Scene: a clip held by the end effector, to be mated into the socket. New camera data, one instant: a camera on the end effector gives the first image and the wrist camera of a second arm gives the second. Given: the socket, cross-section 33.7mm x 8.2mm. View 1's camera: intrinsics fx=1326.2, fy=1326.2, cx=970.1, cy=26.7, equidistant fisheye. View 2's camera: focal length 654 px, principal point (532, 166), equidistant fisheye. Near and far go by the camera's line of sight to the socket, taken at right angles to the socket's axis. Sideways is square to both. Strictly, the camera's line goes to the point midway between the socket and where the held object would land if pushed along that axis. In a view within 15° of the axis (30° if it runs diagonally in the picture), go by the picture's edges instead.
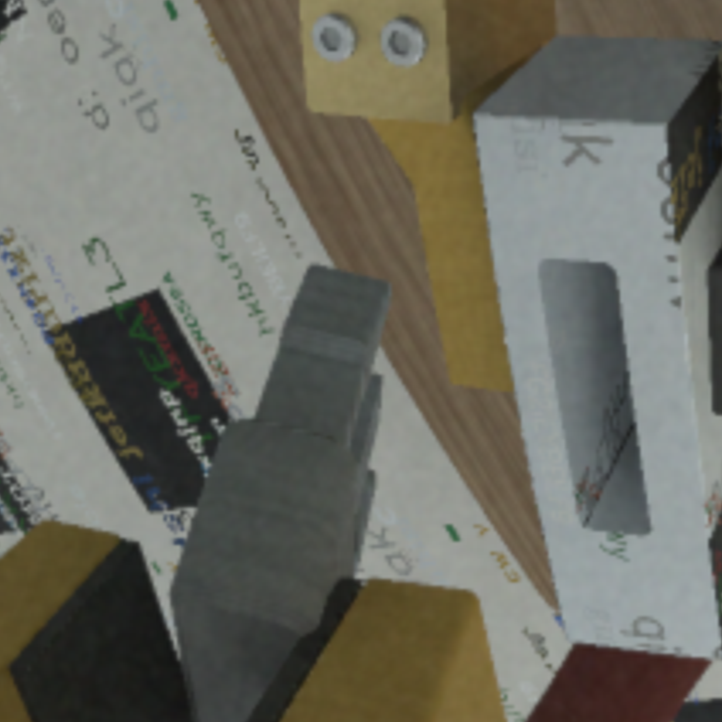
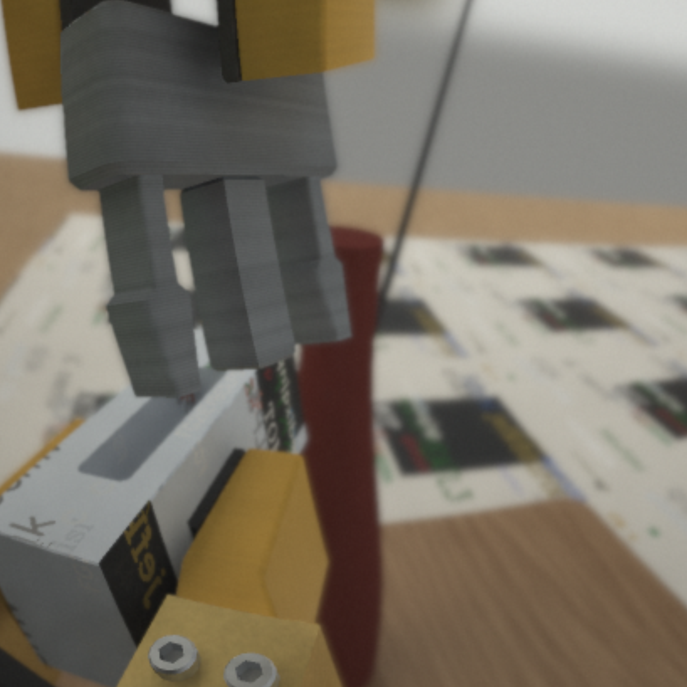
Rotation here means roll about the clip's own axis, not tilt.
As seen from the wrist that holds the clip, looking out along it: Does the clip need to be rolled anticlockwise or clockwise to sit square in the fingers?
anticlockwise
